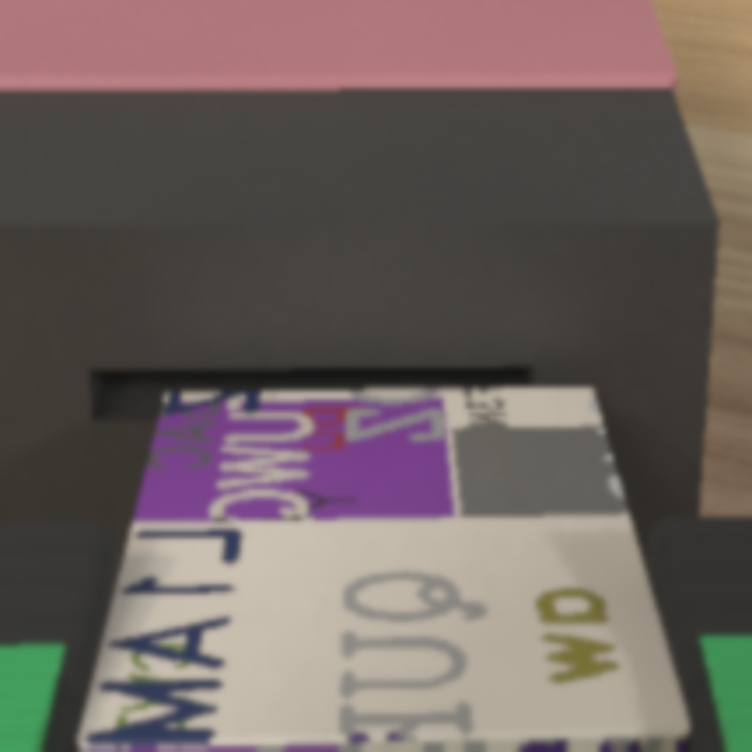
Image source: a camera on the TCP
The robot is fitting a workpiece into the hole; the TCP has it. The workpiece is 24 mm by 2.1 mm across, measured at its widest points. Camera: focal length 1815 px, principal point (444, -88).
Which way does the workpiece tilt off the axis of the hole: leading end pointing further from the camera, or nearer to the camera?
further
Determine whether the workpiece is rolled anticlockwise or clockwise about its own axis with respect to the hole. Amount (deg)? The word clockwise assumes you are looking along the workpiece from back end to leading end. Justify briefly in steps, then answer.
Across its leading end, its midline runs from (166, 409) to (590, 403)
Matched to the hole, that would run from (166, 409) to (590, 403)
So it's rolled about 0°
Final answer: 0 deg
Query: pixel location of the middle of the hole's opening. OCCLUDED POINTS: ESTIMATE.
(312, 393)
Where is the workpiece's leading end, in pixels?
(379, 406)
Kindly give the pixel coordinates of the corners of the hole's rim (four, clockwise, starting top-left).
(88, 369), (533, 366), (531, 417), (92, 421)
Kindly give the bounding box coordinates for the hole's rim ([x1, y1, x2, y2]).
[88, 366, 533, 421]
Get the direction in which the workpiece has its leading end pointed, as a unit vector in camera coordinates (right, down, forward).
[-0.04, -0.17, 0.99]
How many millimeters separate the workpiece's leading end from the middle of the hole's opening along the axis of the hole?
1.7 mm
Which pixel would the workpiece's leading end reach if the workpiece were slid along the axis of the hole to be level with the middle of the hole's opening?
(379, 389)
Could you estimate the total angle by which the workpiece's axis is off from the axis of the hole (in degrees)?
10 deg
